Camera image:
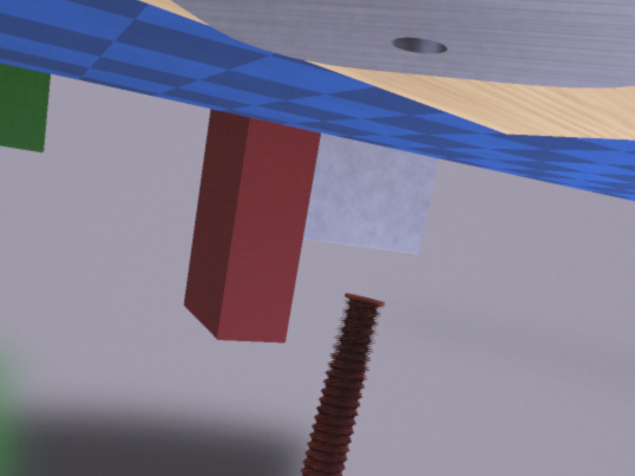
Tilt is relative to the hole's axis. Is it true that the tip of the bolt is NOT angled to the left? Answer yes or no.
yes

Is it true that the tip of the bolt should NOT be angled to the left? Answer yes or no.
no

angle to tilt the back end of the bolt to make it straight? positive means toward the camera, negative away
-10.6°

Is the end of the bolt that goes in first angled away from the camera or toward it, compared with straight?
away

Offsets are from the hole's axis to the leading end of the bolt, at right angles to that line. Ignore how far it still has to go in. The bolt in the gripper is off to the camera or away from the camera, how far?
To the camera, 4 mm.

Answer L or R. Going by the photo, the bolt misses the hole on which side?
L
